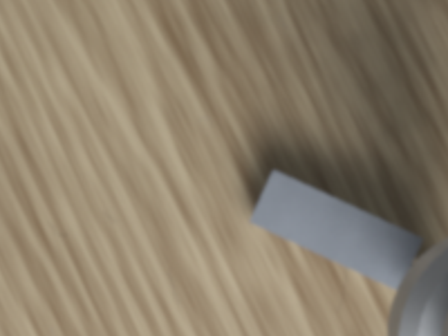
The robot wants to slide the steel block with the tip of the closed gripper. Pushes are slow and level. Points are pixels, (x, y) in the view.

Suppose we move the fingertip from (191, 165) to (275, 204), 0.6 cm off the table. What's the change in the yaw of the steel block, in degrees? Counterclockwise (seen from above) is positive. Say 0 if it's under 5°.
0
